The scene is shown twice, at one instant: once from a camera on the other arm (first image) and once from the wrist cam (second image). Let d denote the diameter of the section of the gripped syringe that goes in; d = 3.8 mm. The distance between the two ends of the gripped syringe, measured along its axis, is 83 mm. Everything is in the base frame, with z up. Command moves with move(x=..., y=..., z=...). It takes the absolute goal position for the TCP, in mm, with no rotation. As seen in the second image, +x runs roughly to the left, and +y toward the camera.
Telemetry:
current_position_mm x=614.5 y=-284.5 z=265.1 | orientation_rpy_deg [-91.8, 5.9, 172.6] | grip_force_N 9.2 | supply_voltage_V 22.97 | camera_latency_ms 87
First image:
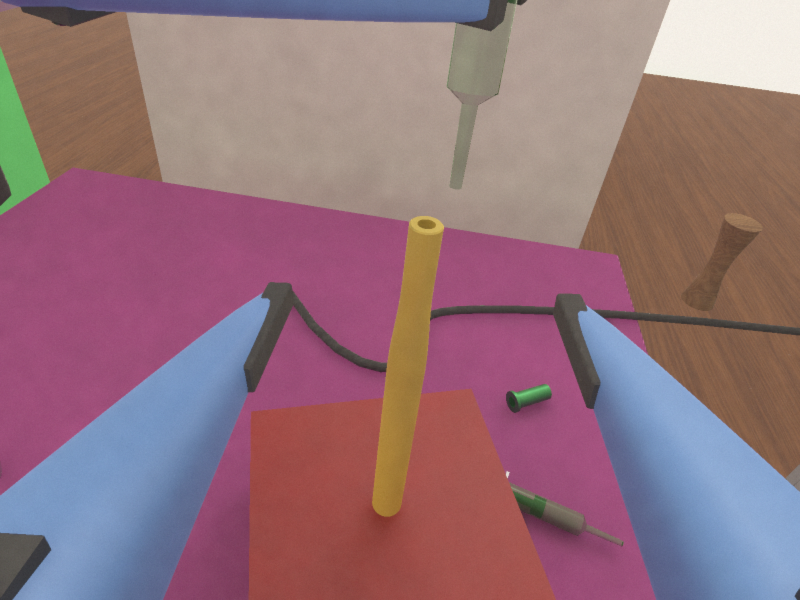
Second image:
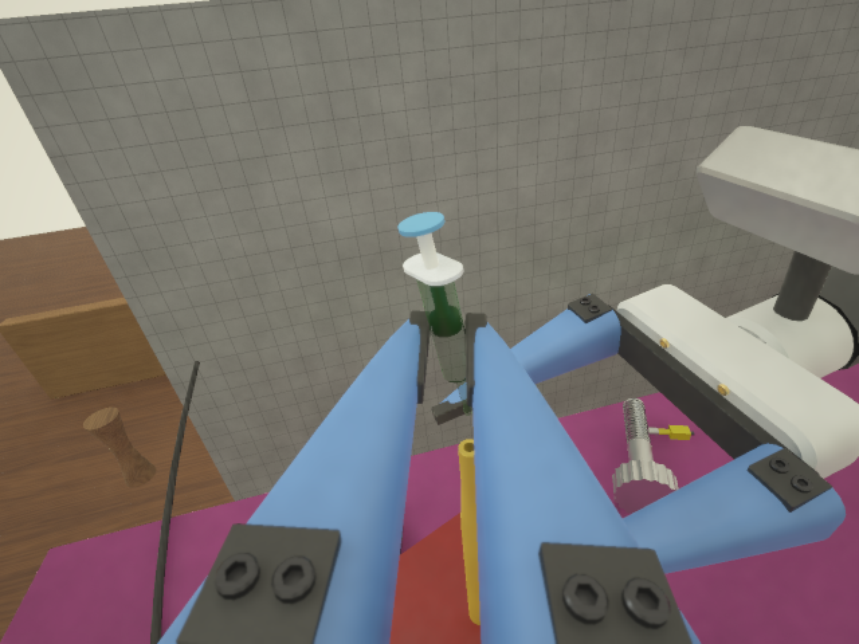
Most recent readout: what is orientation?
[-91.8, 5.9, 172.6]
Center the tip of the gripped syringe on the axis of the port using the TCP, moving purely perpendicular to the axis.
move(x=615.6, y=-278.4, z=265.1)
